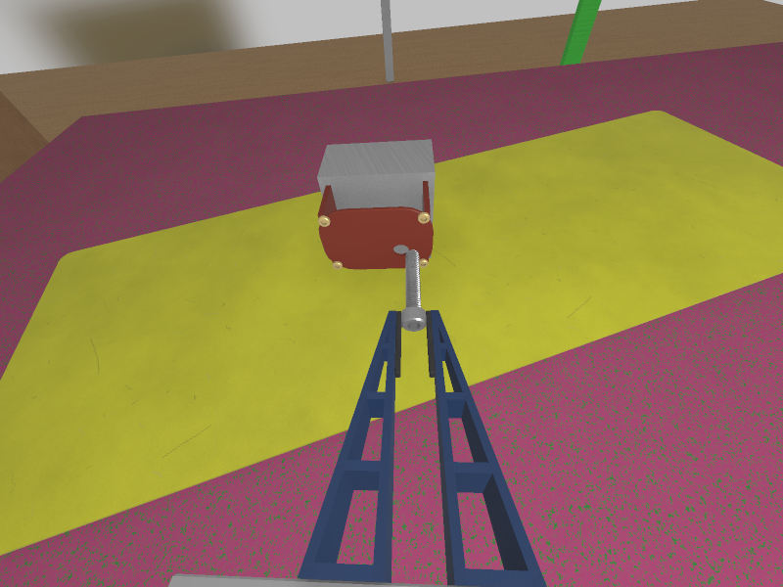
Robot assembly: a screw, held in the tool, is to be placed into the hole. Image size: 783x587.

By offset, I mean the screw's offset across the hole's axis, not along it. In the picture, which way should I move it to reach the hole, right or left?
left
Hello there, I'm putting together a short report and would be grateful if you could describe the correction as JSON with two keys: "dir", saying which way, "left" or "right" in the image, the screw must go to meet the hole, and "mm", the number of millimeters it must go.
{"dir": "left", "mm": 6.6}
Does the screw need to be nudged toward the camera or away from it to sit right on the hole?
Toward it
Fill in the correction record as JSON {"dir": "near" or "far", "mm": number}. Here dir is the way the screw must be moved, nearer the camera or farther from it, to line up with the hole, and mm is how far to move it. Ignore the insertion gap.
{"dir": "near", "mm": 2.8}
